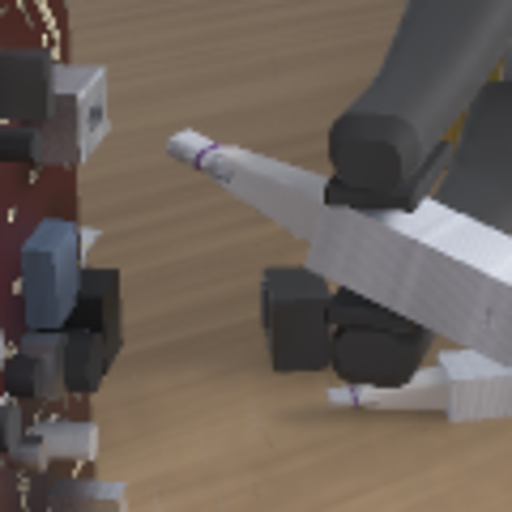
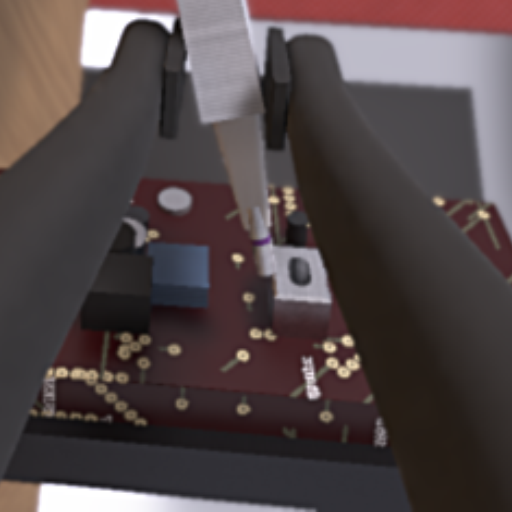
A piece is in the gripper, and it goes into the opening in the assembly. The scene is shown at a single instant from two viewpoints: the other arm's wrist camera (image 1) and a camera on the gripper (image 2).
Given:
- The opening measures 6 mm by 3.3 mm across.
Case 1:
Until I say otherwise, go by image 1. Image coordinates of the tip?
(178, 142)
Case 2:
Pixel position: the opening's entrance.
(95, 114)
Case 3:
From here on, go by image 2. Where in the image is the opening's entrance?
(299, 271)
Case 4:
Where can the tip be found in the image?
(266, 268)
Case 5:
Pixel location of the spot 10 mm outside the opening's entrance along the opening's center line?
(304, 214)
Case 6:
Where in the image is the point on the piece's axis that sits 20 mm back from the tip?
(237, 122)
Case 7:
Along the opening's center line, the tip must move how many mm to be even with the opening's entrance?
7.3 mm
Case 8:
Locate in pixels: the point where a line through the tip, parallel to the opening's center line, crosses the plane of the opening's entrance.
(263, 311)
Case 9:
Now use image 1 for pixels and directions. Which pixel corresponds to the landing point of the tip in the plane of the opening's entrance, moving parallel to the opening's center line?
(116, 140)
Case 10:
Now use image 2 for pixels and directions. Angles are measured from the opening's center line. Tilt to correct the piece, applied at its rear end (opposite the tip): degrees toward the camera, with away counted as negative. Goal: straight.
20°
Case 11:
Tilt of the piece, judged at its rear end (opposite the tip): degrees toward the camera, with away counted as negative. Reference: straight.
-20°
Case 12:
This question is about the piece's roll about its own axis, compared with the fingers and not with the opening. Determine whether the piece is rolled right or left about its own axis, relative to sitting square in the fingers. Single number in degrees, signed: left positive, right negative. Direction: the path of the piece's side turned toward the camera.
3
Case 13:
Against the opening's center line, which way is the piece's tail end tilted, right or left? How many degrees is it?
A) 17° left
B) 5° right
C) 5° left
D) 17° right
A
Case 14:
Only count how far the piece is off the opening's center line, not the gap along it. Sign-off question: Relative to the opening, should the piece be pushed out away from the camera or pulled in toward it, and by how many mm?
Out away from the camera, 9.2 mm
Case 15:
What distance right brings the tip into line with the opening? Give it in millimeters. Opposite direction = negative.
4.6
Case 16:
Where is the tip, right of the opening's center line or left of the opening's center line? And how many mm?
4.6 mm left
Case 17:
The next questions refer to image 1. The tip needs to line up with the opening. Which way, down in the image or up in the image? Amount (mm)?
2.7 mm up
